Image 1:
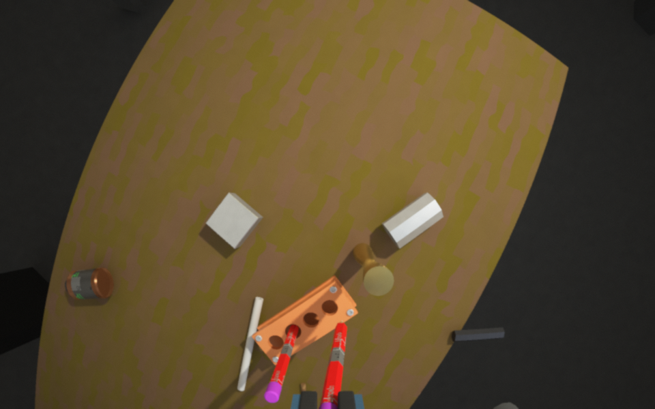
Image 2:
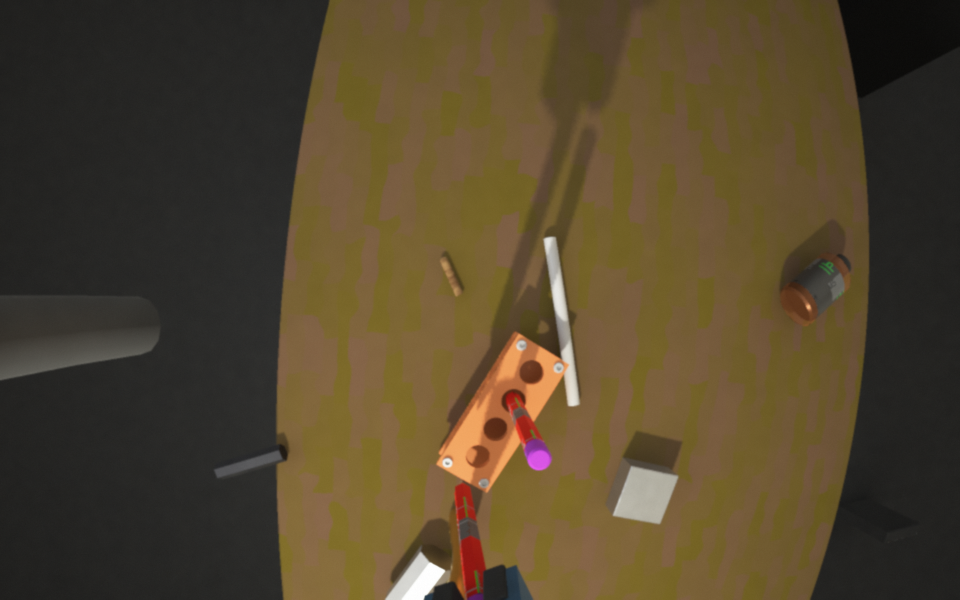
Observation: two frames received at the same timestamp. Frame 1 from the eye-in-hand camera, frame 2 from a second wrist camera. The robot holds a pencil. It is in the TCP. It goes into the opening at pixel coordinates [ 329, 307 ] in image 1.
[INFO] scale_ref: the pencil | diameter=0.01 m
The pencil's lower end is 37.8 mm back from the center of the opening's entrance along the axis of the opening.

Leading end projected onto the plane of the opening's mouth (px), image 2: (462, 462)
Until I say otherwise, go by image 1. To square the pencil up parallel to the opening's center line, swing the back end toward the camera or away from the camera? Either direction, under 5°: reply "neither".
neither
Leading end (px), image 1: (342, 321)
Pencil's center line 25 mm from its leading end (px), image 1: (340, 331)
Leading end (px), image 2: (461, 482)
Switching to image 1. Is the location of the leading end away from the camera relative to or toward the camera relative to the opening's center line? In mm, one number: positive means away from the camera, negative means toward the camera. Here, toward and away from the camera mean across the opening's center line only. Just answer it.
0
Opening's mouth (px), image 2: (477, 456)
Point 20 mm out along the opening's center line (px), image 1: (329, 314)
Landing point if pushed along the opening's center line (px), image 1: (341, 308)
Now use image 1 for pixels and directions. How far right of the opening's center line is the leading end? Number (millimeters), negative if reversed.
11
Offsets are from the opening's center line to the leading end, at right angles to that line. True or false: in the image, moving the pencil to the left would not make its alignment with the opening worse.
True
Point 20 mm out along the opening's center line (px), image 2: (478, 466)
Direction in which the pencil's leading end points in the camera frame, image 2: [-0.08, 0.04, 1.00]
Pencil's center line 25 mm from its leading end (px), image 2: (463, 496)
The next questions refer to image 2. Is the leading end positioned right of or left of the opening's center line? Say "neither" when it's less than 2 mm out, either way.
Left
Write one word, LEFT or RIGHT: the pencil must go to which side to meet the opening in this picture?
RIGHT
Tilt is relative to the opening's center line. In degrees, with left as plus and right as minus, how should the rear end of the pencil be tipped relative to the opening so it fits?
+4°
